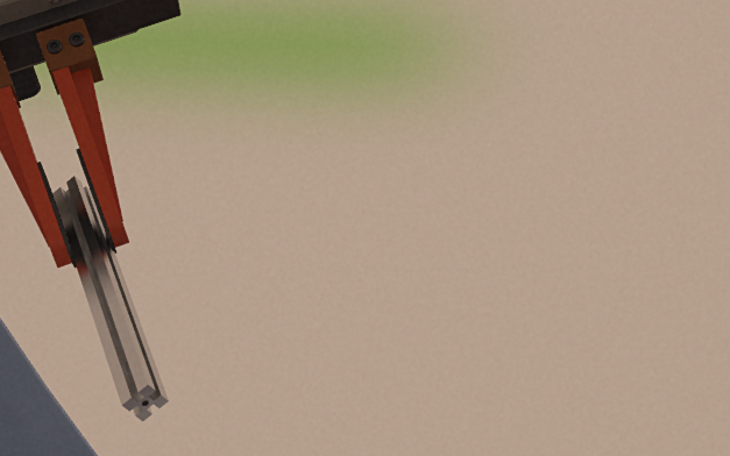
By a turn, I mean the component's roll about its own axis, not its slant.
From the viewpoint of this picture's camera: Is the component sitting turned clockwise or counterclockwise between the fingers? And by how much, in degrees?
Counterclockwise, 24°
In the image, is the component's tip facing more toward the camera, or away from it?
Toward
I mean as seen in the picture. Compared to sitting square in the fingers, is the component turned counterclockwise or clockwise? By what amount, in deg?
Counterclockwise, 24°
